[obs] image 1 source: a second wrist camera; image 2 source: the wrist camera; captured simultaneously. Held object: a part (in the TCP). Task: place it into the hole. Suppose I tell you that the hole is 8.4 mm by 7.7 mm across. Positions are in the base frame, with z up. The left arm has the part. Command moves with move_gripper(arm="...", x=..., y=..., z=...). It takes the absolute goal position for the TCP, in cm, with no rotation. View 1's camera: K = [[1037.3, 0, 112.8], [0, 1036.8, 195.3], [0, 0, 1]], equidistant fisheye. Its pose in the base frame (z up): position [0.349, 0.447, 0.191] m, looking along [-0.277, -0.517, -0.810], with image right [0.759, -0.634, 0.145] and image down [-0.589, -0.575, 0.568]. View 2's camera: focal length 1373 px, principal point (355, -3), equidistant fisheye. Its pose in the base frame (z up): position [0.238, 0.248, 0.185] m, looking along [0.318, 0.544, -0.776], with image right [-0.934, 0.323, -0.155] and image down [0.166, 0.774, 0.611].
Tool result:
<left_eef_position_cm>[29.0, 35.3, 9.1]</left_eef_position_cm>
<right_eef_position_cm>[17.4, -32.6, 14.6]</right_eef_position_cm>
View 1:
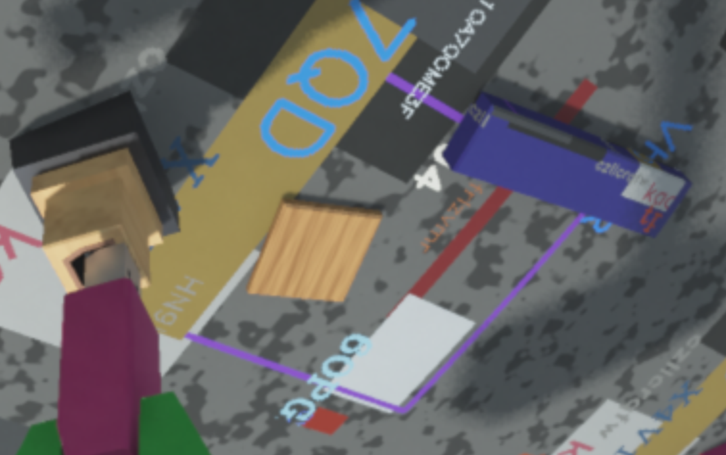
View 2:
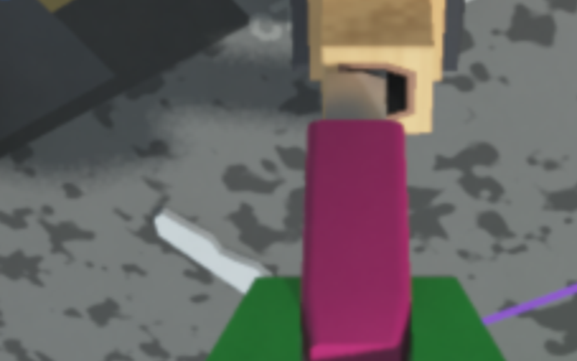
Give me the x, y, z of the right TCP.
[17.4, -32.6, 14.6]
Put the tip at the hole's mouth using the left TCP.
move_gripper(arm="left", x=28.7, y=35.4, z=9.0)
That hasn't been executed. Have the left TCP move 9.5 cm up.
move_gripper(arm="left", x=29.0, y=35.3, z=18.6)
